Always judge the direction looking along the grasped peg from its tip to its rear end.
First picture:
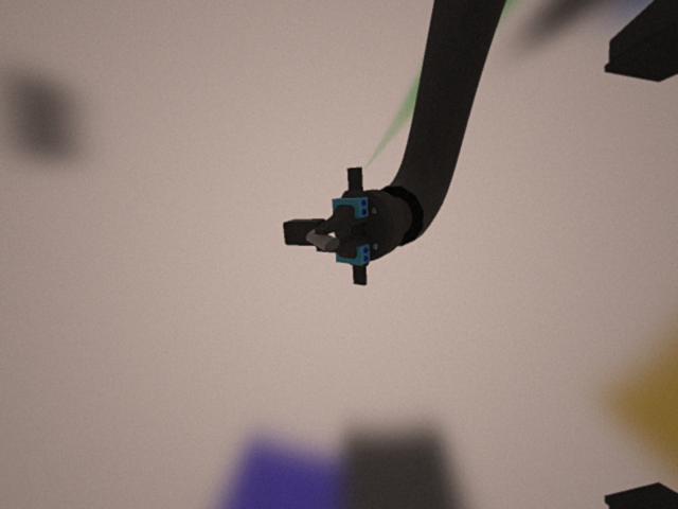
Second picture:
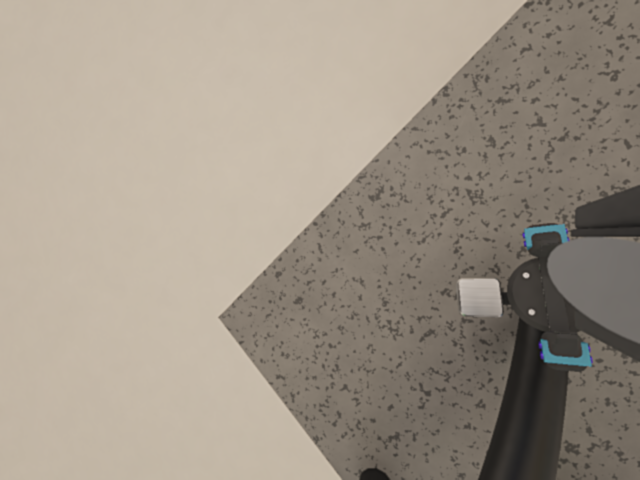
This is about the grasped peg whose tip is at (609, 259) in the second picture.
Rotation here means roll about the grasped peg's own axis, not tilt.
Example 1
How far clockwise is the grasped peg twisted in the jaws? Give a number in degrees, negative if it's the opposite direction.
-30
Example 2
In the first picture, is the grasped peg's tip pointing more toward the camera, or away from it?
toward
